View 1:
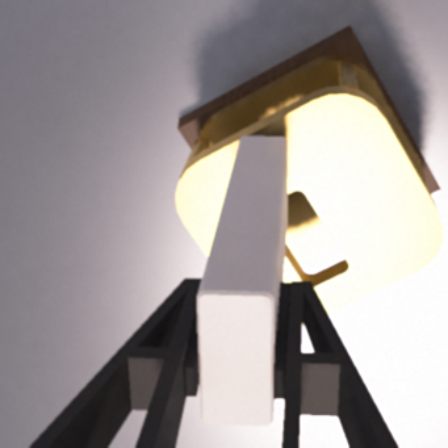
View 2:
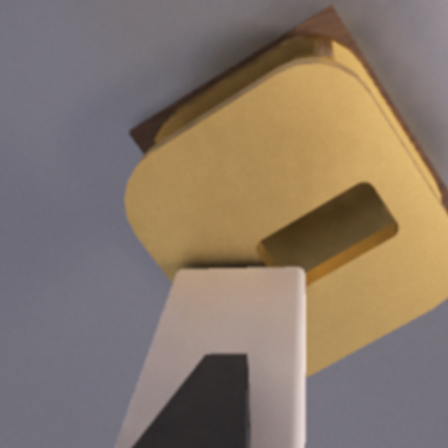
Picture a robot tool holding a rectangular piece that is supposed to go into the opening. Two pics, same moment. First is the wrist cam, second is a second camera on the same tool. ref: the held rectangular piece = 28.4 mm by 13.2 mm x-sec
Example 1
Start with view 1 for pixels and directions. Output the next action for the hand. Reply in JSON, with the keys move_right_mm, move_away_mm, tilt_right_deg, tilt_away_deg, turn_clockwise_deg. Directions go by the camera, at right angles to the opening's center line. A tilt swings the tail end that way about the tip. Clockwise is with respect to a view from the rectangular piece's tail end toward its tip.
{"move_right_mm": 12.6, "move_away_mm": 18.6, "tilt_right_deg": 0, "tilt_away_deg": 0, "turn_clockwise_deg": -31}
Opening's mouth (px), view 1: (304, 240)
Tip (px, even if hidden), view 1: (263, 183)
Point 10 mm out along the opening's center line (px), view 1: (304, 260)
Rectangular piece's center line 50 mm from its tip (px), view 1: (245, 302)
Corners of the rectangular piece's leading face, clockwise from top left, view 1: (241, 136), (286, 137), (285, 228), (242, 227)
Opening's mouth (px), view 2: (327, 238)
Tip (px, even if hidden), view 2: (241, 294)
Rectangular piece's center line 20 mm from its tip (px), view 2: (233, 342)
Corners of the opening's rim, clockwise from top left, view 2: (251, 245), (367, 177), (403, 231), (288, 296)
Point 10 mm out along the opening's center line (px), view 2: (328, 258)
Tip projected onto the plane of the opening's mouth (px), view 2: (242, 286)
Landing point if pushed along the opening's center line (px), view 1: (264, 177)
